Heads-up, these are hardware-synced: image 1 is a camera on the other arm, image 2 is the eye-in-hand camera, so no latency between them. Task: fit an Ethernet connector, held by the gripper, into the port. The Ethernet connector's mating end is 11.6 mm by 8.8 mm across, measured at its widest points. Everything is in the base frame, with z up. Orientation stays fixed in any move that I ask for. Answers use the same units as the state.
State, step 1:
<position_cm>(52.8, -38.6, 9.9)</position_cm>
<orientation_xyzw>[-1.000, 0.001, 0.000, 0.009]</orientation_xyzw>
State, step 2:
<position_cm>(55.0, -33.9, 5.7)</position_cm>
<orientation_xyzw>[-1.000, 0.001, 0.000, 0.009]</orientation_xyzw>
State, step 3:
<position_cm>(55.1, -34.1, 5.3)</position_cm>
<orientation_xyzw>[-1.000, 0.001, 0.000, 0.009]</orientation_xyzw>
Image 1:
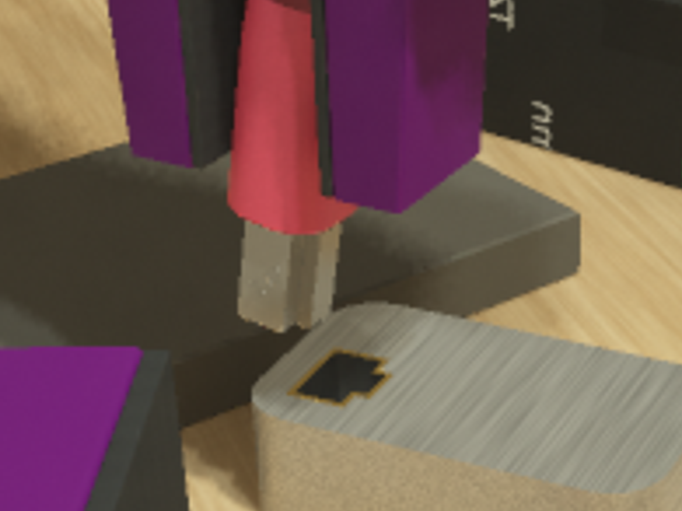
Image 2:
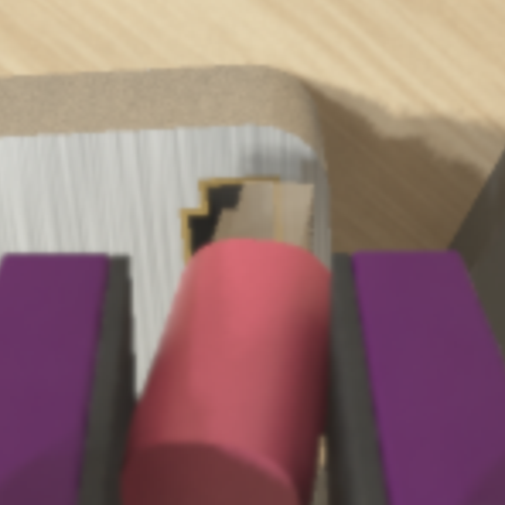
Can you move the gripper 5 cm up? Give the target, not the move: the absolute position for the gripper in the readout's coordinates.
(55.1, -34.1, 10.3)
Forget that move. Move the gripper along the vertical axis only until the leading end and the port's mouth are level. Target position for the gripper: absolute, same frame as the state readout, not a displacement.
(55.1, -34.1, 4.0)
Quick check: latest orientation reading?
[-1.000, 0.001, 0.000, 0.009]
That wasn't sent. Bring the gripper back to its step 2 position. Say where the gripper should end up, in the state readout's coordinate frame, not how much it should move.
(55.0, -33.9, 5.7)
